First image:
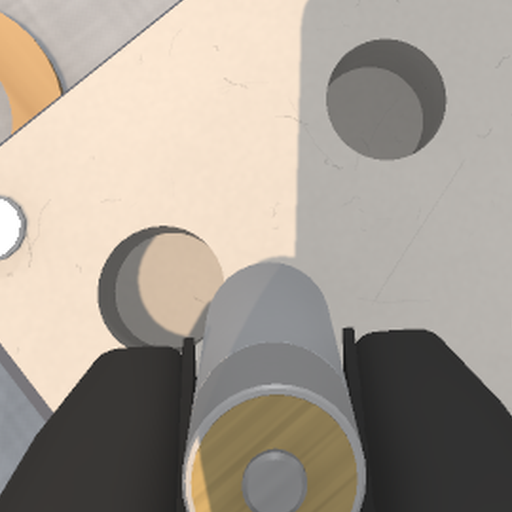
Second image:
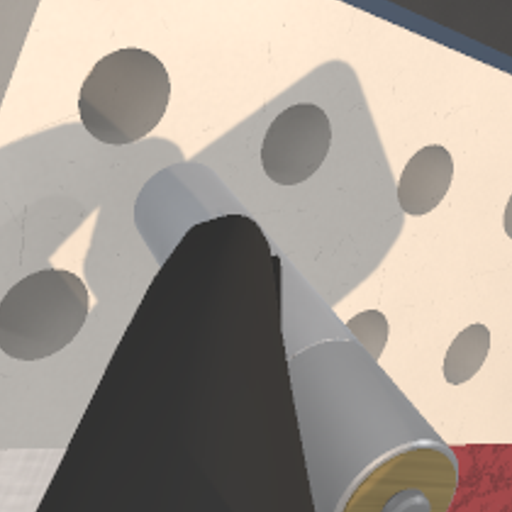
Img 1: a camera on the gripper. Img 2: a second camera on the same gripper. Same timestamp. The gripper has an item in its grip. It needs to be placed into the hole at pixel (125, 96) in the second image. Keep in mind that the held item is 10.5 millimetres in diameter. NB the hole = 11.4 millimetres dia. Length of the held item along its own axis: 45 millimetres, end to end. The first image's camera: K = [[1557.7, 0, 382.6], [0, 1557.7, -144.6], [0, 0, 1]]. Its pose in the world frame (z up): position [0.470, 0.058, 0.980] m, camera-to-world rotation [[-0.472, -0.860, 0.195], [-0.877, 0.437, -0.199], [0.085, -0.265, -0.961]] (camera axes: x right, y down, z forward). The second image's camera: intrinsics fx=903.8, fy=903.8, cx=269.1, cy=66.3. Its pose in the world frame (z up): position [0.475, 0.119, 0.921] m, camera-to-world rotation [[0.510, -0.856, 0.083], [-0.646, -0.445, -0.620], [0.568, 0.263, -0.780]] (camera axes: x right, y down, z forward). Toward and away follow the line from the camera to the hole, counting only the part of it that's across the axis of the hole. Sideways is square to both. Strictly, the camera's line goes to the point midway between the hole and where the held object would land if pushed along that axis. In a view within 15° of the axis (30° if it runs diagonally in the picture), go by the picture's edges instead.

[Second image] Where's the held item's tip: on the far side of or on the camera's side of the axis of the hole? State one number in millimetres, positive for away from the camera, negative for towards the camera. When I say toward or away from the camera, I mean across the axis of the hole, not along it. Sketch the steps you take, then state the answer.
Tip at (178, 203), hole at (125, 96)
Gap along the axis ≈ 9.3 mm
Pushed straight in, it lands at (140, 173)
Its miss has a component of 56.9 px away from the camera
Scale that way ≈ 7.26 px/mm
Offset = 56.9 / 7.26 = 7.8 mm
=> 7.8
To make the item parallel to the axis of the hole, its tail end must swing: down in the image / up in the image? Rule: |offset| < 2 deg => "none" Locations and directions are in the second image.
Up
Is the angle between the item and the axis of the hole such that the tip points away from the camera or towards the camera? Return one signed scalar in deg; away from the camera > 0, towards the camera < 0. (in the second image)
4
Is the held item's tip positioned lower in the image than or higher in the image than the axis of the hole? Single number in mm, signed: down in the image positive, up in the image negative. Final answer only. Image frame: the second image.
6.1
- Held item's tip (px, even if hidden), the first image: (268, 324)
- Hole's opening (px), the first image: (161, 290)
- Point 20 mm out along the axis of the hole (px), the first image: (148, 291)
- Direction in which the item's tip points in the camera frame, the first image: [-0.08, 0.10, 0.99]
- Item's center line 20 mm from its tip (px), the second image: (254, 308)
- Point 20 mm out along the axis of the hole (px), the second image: (218, 157)
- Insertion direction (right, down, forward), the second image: [-0.57, -0.26, 0.78]
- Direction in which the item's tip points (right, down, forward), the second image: [-0.43, -0.35, 0.83]
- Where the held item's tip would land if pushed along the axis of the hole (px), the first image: (266, 322)
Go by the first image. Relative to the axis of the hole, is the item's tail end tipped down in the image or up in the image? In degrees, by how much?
10 deg down
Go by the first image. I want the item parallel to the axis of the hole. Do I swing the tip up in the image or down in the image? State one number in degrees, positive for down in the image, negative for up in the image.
10
